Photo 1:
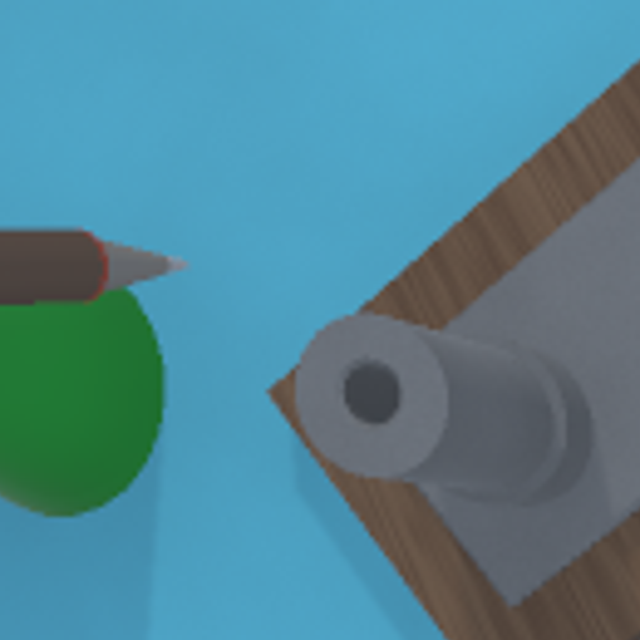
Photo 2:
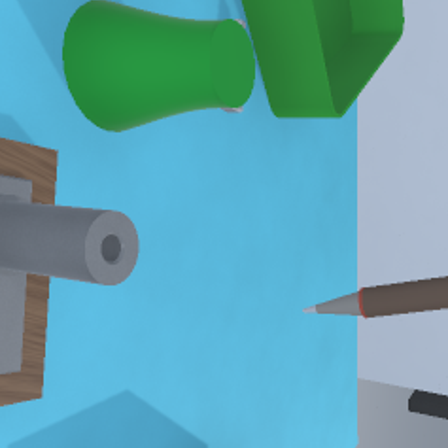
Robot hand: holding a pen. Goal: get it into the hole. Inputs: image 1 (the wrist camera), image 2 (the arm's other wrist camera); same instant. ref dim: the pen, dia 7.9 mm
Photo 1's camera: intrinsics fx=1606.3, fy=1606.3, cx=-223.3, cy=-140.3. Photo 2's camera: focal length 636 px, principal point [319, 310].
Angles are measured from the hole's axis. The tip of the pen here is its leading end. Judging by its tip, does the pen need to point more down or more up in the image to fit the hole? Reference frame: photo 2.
up

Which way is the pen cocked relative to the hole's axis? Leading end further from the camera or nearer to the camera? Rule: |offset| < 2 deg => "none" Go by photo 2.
none

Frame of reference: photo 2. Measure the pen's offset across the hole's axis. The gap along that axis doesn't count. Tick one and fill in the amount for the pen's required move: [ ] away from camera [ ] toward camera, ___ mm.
Toward camera, 5 mm
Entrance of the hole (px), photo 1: [368, 393]
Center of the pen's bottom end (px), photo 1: [186, 264]
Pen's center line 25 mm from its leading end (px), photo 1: [34, 266]
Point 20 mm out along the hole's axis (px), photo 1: [307, 381]
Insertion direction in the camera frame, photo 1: [0.67, 0.31, 0.68]
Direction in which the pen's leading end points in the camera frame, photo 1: [0.81, 0.13, 0.57]
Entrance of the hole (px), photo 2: [113, 248]
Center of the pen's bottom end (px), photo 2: [302, 310]
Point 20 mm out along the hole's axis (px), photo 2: [166, 255]
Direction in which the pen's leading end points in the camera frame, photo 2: [-0.91, 0.11, 0.40]
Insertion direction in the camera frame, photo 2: [-0.90, -0.14, 0.41]
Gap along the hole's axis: 64 mm
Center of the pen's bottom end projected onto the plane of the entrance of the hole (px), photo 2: [120, 282]
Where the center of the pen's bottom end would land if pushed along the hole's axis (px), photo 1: [403, 325]

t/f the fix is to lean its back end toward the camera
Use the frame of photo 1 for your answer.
true

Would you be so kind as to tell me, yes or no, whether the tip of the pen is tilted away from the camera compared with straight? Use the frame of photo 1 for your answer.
No
